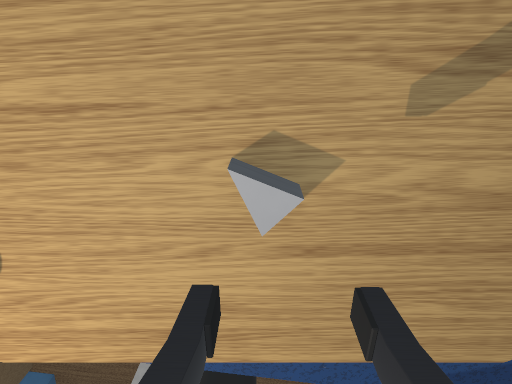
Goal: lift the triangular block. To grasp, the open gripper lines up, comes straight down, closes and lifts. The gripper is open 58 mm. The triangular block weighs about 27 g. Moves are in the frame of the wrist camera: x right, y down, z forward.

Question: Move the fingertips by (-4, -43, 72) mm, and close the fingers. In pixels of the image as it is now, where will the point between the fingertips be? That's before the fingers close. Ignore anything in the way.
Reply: (269, 200)

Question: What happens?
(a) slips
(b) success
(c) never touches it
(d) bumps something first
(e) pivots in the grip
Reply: b

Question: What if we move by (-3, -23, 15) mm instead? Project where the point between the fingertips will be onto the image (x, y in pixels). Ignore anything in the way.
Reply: (276, 243)

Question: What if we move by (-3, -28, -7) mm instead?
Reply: (280, 240)

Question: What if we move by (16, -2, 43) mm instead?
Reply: (304, 269)

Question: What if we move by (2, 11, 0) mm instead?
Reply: (290, 326)

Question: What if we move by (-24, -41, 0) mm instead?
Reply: (232, 207)

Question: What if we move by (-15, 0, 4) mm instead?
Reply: (252, 297)

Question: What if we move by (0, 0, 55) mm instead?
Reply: (276, 267)
